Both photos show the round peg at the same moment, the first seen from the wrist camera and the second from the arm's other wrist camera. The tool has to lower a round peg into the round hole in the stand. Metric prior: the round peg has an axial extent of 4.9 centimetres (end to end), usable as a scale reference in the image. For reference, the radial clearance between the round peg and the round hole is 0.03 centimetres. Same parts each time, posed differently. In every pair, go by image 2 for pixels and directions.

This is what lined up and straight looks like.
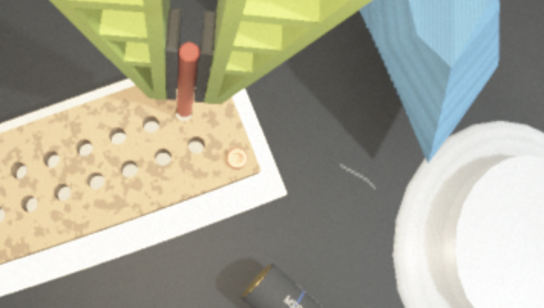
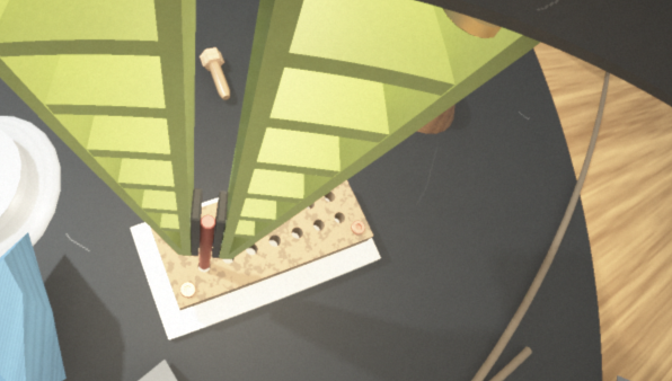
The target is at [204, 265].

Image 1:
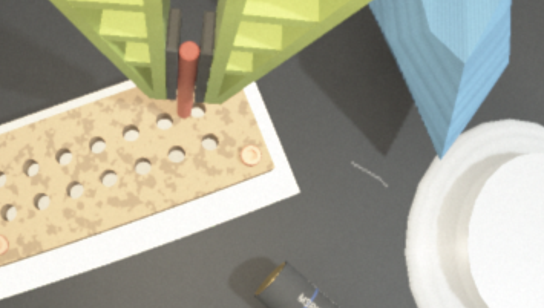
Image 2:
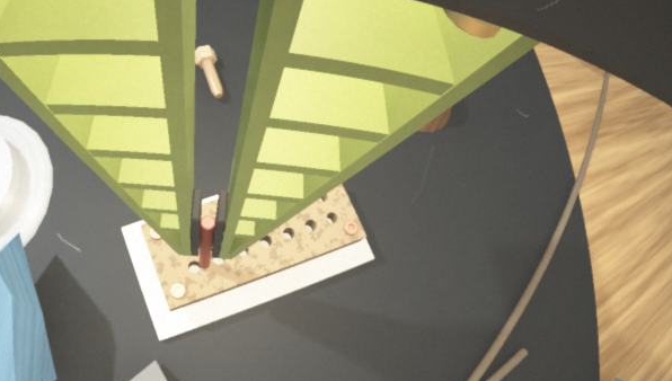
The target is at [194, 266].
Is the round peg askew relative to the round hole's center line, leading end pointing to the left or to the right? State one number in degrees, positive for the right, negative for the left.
0
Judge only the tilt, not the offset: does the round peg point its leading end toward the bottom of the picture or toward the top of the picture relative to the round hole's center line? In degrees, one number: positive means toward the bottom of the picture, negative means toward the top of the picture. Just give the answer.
0
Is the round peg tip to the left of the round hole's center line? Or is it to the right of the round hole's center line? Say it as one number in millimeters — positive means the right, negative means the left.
+3.8

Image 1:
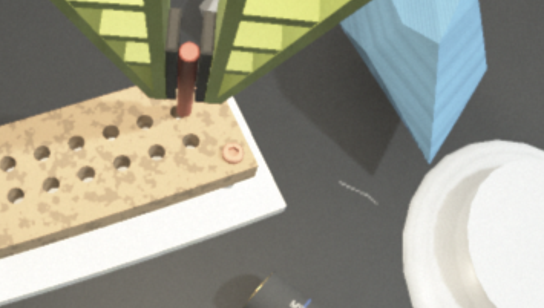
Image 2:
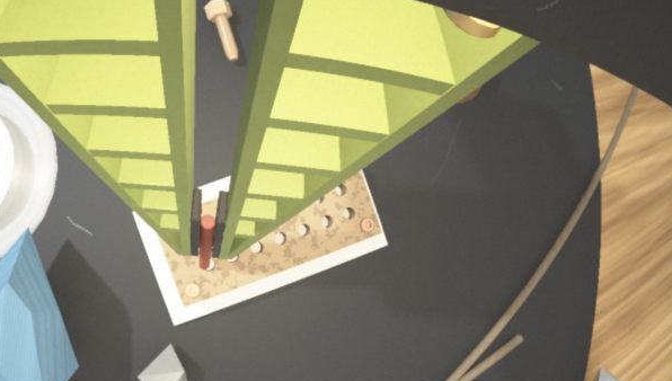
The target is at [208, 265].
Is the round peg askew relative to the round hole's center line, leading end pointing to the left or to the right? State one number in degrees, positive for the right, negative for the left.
-1
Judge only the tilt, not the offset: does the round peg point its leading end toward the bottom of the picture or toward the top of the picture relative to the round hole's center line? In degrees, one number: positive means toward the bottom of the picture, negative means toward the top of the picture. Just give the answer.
+17
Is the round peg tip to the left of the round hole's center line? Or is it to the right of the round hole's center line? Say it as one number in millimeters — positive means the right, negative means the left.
-1.6
